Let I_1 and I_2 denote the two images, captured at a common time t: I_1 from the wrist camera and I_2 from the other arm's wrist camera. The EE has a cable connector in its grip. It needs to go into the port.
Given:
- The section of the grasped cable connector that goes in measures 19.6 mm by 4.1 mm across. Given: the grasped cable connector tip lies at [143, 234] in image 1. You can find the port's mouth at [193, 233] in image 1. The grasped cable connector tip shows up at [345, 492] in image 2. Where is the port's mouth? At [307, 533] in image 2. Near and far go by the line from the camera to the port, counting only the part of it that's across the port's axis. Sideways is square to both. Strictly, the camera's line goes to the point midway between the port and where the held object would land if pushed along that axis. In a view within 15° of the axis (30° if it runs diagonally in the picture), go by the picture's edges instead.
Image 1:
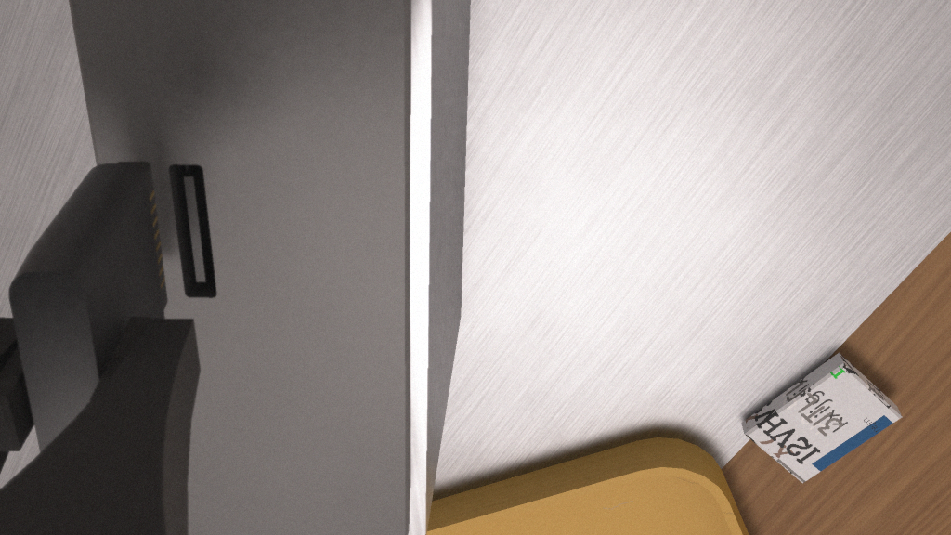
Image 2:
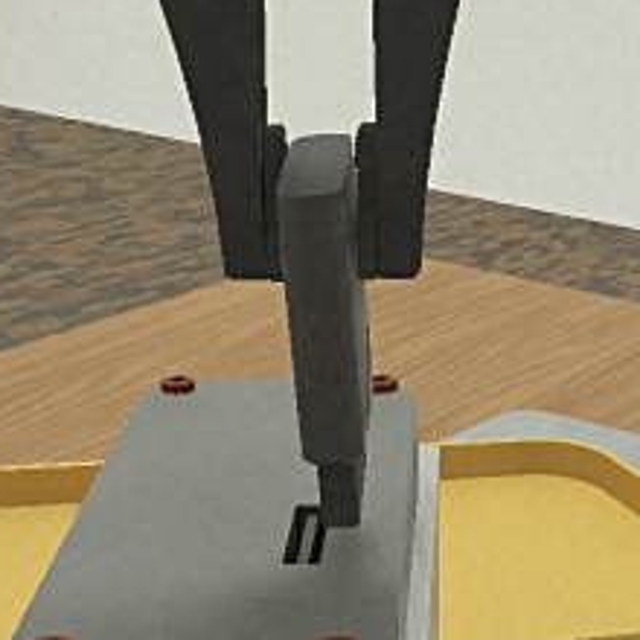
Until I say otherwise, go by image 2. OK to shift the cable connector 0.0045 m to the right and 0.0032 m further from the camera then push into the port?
Not yet. That move goes the wrong way. Swing the cable connector's rear end 3.6° to the right and 3.9° further from the camera, pivoting on its tip. Move the cable connector 0.0045 m to the left and 0.0032 m further from the camera. Then guide it straight in.
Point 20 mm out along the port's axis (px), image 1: [156, 314]
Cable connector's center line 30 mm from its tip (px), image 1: [79, 356]
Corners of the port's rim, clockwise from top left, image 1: [168, 164], [202, 165], [217, 298], [185, 297]
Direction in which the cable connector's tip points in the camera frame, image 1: [-0.09, -0.43, 0.90]
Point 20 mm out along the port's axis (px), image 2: [301, 358]
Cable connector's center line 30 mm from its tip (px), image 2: [320, 219]
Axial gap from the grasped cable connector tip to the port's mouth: 0.0058 m
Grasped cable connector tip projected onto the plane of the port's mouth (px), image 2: [346, 541]
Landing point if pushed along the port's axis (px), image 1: [154, 214]
